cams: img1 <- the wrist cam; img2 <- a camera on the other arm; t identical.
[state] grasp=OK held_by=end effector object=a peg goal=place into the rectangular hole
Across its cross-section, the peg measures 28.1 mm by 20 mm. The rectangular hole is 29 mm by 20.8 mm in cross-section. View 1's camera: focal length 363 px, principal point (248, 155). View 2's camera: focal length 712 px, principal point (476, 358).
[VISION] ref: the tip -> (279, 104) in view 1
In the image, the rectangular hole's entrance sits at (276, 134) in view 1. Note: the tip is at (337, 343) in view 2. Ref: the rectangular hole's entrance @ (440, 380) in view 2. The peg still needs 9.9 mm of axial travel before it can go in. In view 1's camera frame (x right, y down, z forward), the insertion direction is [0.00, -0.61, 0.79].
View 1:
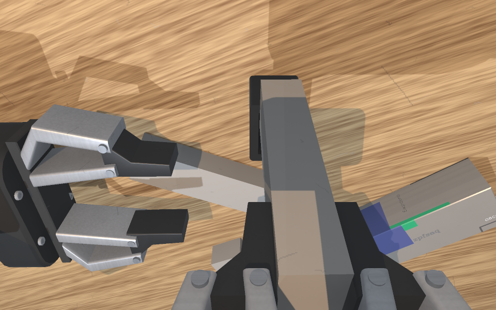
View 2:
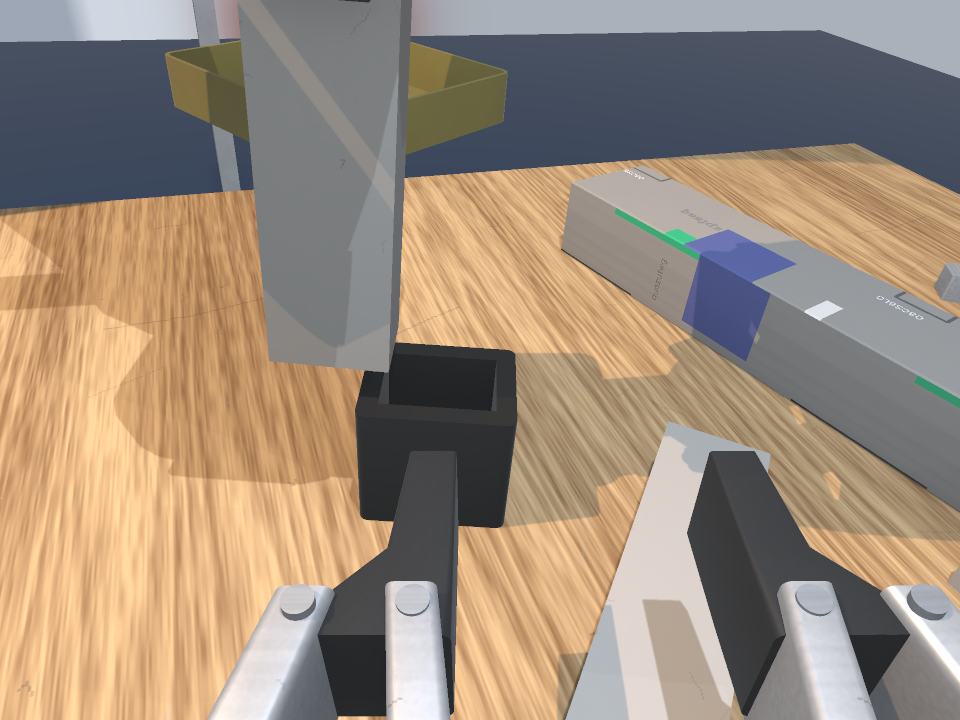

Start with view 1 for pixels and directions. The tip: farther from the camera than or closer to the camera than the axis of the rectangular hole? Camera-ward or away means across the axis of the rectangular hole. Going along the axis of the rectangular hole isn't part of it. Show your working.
View 1: tip at (279, 104), rectangular hole at (276, 134)
View 2: tip at (337, 343), rectangular hole at (440, 380)
Let g be the gap along the axis, d the offset away from view 1's camera, and s the offset to the right in view 1
s ≈ 3.7 mm
In view 1 it looks -15.5 mm out along the axis: 0.57 g + 0.82 d - 0.01 s = -15.5
In view 2 it looks 8.3 mm out along the axis: 0.78 g + 0.07 d + 0.62 s = 8.3
Solving: g = 10.0 mm, d = -25.8 mm
Final answer: closer
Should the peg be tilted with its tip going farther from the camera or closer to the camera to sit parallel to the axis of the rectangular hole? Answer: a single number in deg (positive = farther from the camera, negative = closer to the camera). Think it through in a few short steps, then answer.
Tip at (279, 104)
50 mm back along its center line: (289, 168)
If it were straight, that would be at (287, 165)
The difference has a component of 3.3 px farther from the camera
At about 1.87 px/mm, that's 3.3 / 1.87 = 1.8 mm
Its back end leans asin(1.8 / 50) = 2° that way, so its tip points closer to the camera
Final answer: +2
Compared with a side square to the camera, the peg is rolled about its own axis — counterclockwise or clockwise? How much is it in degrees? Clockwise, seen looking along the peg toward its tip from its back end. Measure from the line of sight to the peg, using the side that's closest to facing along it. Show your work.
Across its tip, its midline runs from (260, 104) to (298, 103)
Square to the camera, that would run from (260, 107) to (298, 100)
So it's rolled about 11° clockwise
Final answer: clockwise, 11°
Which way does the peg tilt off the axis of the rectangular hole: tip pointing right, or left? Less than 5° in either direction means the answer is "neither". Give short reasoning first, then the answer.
Tip at (279, 104)
50 mm back along its center line: (289, 168)
If it were straight, that would be at (287, 165)
The difference has a component of 1.4 px right
At about 2.45 px/mm, that's 1.4 / 2.45 = 0.6 mm
Its back end leans asin(0.6 / 50) = 1° that way, so its tip points left
Final answer: neither
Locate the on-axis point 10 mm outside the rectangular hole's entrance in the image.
(277, 144)
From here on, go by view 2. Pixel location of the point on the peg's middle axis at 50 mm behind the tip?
(333, 144)
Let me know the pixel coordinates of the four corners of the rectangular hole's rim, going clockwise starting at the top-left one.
(388, 353), (496, 360), (496, 411), (377, 403)
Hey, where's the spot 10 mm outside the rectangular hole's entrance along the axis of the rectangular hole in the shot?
(441, 349)
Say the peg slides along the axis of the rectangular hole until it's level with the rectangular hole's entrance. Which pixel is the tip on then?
(339, 374)
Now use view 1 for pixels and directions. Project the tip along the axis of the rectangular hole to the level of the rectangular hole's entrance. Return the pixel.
(278, 94)
